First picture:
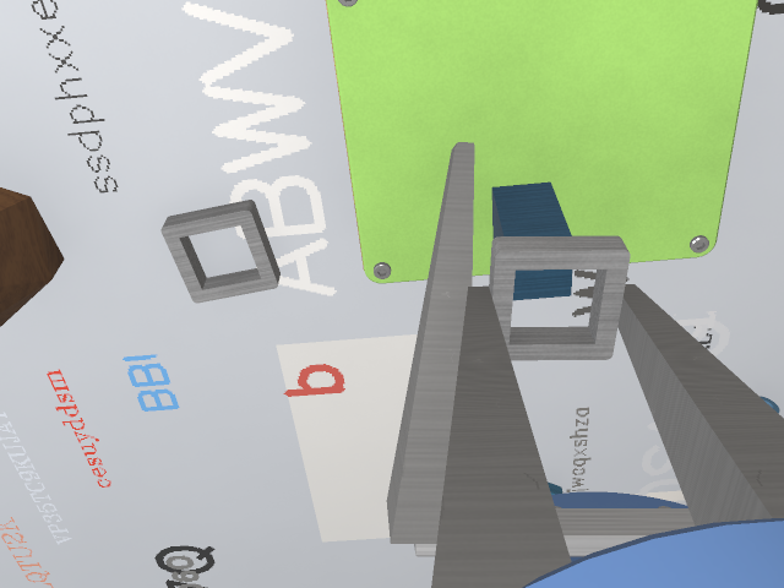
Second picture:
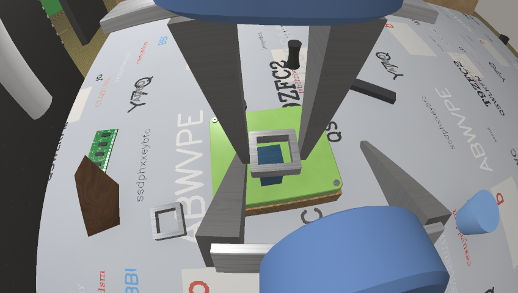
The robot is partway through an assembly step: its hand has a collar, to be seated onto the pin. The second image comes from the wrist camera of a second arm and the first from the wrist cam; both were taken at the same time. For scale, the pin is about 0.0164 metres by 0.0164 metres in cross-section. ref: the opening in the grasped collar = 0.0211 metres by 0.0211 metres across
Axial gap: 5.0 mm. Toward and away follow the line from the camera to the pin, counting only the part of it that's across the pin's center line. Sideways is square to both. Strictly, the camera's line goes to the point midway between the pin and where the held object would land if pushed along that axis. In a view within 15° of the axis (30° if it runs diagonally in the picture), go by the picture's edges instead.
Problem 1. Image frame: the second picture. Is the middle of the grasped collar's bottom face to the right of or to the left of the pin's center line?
right

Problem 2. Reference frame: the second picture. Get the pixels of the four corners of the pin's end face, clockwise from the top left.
(256, 147), (279, 144), (284, 164), (259, 168)

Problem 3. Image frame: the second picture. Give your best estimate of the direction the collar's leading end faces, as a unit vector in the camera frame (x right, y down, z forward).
[0.04, 0.56, 0.82]

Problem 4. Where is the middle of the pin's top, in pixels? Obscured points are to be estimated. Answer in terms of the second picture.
(270, 156)

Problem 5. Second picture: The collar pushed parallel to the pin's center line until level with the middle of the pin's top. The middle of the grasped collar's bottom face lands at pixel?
(273, 159)

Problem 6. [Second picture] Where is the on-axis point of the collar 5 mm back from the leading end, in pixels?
(274, 151)

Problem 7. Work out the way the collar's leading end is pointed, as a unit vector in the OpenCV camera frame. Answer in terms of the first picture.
[0.00, -0.53, 0.85]

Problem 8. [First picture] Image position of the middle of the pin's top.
(539, 271)

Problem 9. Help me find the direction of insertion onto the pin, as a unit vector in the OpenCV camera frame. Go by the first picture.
[0.00, -0.57, 0.82]

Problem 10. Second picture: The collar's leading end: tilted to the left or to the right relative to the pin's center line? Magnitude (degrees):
right, 1°

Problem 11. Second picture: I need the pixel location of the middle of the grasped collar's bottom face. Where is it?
(273, 155)

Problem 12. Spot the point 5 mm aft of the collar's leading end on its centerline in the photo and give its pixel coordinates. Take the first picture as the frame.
(554, 302)

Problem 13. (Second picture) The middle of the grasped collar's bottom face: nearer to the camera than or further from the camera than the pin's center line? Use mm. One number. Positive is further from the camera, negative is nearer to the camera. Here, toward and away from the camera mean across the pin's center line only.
-2

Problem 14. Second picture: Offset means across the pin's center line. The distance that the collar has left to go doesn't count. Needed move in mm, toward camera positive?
-2 mm

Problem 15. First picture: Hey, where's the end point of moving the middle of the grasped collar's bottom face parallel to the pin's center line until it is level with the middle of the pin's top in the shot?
(547, 280)

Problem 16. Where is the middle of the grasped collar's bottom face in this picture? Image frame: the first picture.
(550, 291)

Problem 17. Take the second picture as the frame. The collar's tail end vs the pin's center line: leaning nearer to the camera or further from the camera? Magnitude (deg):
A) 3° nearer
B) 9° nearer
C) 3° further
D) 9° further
C

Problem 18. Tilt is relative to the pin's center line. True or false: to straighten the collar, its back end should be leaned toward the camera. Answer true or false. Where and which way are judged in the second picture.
true

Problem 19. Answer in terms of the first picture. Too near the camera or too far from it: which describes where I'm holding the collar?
Too far from it.
